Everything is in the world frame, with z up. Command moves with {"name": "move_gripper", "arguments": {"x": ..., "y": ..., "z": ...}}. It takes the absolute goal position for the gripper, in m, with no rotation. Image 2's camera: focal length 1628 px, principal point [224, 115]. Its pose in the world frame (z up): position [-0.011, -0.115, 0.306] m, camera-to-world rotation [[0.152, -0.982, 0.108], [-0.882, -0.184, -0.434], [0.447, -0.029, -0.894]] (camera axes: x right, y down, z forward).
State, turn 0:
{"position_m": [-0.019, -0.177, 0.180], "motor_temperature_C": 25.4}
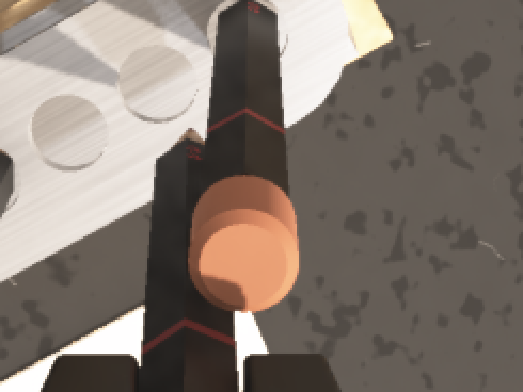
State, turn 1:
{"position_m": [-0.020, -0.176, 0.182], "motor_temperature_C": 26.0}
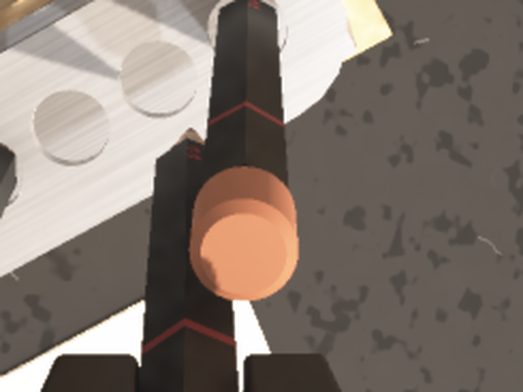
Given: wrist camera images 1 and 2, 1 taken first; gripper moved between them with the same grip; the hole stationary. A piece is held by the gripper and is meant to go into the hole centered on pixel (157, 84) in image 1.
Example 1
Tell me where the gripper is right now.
[-0.020, -0.176, 0.182]

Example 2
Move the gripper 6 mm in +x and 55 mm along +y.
{"name": "move_gripper", "arguments": {"x": -0.014, "y": -0.121, "z": 0.182}}
